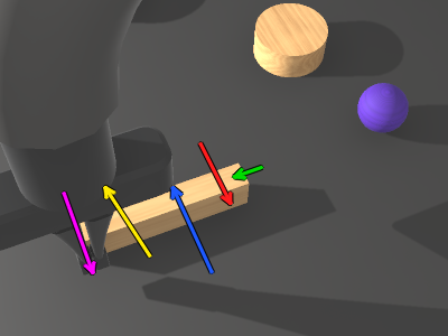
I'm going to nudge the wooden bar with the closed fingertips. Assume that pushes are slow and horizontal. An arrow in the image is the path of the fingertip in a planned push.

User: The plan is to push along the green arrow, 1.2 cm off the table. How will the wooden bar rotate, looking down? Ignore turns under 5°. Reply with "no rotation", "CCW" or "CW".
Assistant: no rotation
